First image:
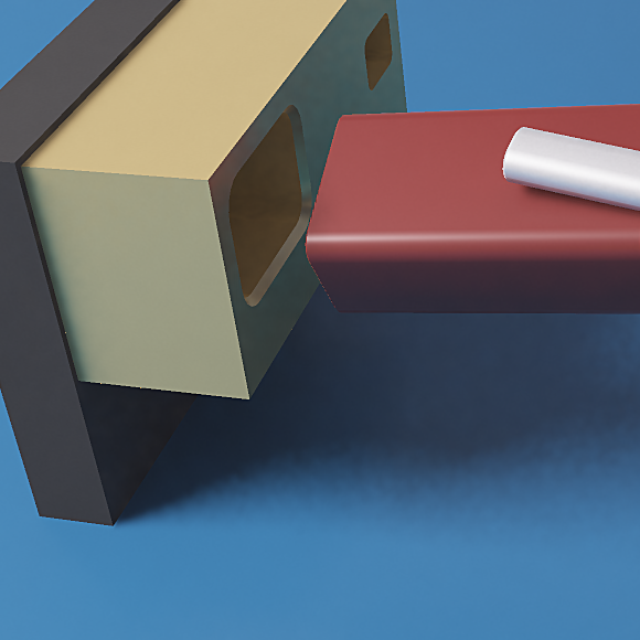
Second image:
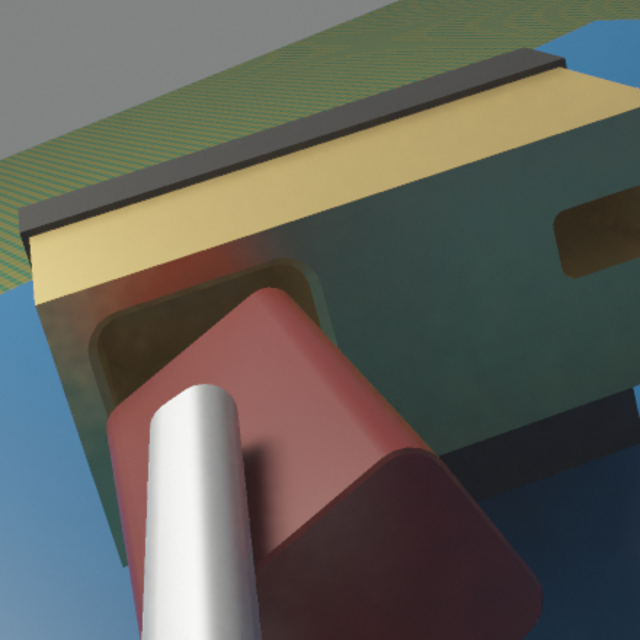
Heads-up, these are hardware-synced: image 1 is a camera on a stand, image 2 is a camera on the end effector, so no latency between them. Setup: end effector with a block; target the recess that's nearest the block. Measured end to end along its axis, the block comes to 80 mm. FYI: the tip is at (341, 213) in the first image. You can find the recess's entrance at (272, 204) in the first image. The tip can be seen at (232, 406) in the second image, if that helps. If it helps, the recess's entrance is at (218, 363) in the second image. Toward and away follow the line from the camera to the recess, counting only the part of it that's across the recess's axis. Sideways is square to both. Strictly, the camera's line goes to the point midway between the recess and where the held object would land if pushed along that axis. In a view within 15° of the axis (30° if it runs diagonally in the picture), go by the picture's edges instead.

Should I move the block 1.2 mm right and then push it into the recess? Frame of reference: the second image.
No. Swing the block's tail end 6 deg farther from the camera, pivoting on its tip. Twist it 22 deg clockwise, as seen from its tail end. Then make that move, and push it straight in.

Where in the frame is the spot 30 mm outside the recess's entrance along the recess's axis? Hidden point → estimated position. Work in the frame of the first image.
(388, 213)

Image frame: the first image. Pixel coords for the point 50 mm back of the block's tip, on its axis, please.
(538, 210)

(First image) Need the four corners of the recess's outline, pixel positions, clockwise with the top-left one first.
(295, 103), (311, 212), (249, 308), (228, 194)

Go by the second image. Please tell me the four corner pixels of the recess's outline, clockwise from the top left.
(89, 330), (304, 259), (341, 395), (134, 466)

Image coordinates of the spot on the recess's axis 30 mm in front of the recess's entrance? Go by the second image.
(250, 430)

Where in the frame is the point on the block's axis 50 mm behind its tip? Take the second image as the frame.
(292, 525)

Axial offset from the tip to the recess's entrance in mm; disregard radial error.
18.2 mm

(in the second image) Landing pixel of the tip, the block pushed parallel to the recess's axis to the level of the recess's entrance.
(214, 367)

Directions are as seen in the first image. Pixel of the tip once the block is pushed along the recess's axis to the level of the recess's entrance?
(271, 208)
